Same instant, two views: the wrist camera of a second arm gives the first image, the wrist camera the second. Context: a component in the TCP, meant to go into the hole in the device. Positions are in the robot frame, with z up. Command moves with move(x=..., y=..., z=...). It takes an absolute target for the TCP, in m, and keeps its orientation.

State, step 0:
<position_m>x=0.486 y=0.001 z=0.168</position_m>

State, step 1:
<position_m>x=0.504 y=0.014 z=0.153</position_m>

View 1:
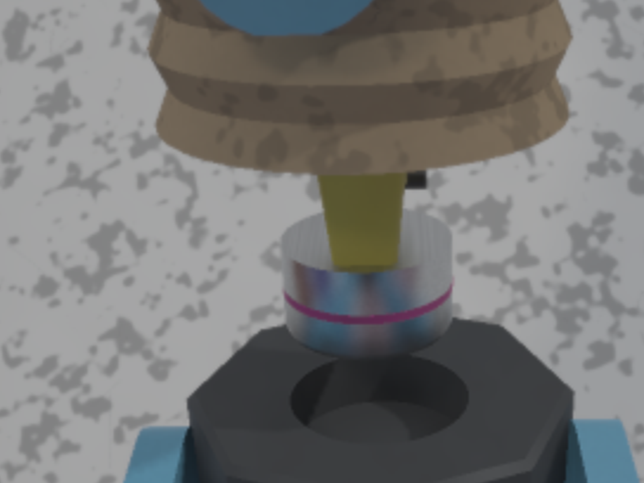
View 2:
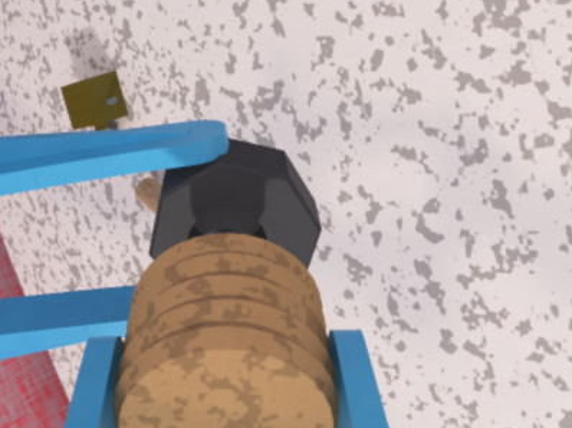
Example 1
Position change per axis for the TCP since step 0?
x=0.018 y=0.013 z=-0.015
